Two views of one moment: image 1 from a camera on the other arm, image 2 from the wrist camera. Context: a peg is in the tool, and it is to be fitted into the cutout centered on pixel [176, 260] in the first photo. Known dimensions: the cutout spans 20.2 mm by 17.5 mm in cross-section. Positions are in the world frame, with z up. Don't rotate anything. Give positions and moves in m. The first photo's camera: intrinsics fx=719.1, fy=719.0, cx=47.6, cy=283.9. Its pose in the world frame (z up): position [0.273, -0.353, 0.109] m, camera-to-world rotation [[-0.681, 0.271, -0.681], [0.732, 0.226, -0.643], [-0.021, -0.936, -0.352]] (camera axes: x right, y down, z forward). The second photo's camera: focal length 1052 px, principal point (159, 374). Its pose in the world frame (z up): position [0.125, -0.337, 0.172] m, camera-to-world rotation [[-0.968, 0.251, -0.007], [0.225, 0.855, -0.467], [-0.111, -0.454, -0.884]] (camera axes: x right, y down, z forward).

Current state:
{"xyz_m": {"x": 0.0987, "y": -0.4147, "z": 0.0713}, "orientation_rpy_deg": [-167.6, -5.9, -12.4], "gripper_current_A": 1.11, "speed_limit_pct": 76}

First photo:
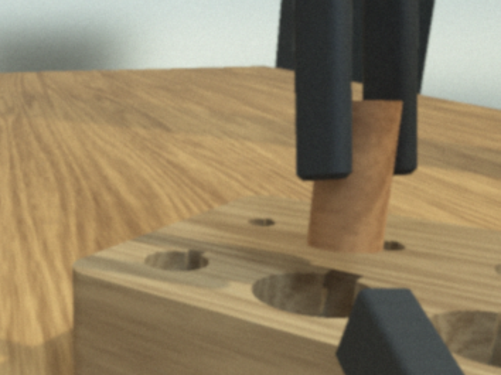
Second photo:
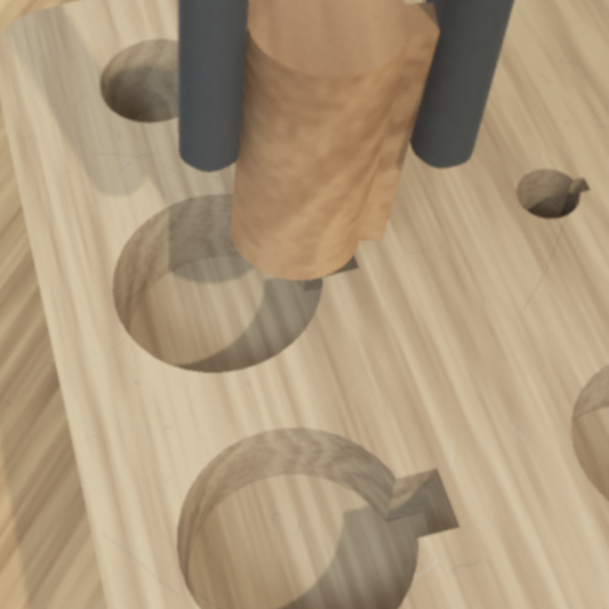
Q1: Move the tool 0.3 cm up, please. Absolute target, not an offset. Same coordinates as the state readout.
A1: {"x": 0.0987, "y": -0.4147, "z": 0.0743}
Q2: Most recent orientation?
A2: [-167.6, -5.9, -12.4]
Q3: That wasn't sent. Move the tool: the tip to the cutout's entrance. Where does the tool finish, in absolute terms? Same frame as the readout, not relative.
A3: {"x": 0.1099, "y": -0.4550, "z": 0.0621}
